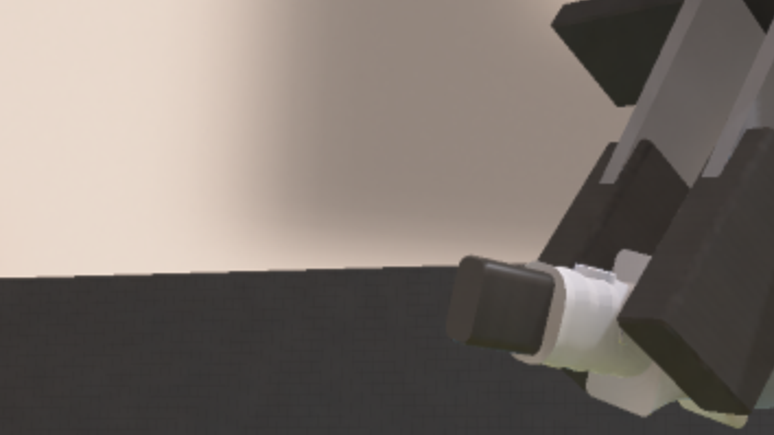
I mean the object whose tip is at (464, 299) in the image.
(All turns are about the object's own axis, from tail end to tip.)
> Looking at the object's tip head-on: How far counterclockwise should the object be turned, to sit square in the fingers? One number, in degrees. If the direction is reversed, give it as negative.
10

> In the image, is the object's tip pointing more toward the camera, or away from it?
toward

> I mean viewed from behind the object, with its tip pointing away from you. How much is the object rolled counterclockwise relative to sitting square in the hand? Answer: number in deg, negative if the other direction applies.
10

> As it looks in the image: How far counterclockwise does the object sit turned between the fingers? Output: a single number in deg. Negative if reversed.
-10
